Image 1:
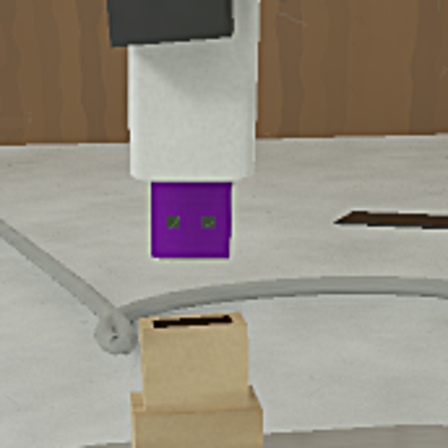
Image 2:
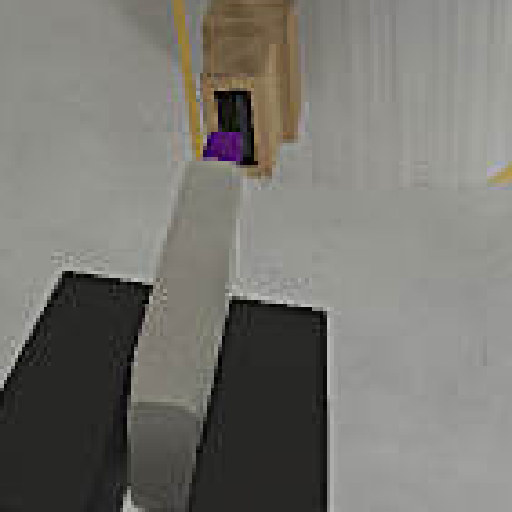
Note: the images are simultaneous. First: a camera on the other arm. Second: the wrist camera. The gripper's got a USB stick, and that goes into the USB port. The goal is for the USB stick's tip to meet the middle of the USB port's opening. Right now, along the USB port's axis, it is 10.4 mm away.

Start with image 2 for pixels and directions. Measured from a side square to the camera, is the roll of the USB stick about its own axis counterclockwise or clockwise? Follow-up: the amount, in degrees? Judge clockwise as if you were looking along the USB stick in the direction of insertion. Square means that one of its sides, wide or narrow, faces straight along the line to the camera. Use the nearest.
Counterclockwise, 6.5°

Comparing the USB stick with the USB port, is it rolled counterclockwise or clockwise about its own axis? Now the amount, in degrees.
Clockwise, 10.0°

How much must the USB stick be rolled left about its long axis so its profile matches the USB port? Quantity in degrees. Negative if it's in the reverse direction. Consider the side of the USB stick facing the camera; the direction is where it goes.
10.0

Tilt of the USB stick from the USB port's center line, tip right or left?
Left

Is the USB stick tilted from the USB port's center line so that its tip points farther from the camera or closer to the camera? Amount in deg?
Farther, 2.7°

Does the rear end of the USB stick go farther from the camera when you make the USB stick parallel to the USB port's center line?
Yes

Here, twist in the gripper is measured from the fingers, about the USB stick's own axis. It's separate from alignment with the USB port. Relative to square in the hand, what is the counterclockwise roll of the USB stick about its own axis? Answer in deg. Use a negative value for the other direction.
0.0

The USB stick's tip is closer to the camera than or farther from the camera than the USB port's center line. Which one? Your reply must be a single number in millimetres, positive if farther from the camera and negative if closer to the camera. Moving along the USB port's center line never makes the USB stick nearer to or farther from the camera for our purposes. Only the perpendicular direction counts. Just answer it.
0
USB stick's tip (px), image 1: (191, 255)
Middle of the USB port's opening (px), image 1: (192, 321)
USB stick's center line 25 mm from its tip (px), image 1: (193, 84)
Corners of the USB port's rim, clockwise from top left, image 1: (151, 320), (229, 315), (233, 323), (154, 328)
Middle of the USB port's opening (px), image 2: (236, 129)
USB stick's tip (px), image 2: (223, 169)
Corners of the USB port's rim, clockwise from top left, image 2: (214, 90), (249, 90), (257, 166), (223, 166)
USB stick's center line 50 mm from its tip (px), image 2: (162, 460)
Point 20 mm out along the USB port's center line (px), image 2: (211, 213)
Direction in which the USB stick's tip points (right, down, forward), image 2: [0.04, -0.54, 0.84]
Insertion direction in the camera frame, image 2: [0.09, -0.57, 0.82]
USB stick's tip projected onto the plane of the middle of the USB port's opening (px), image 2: (235, 128)
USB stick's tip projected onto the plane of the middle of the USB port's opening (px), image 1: (193, 321)
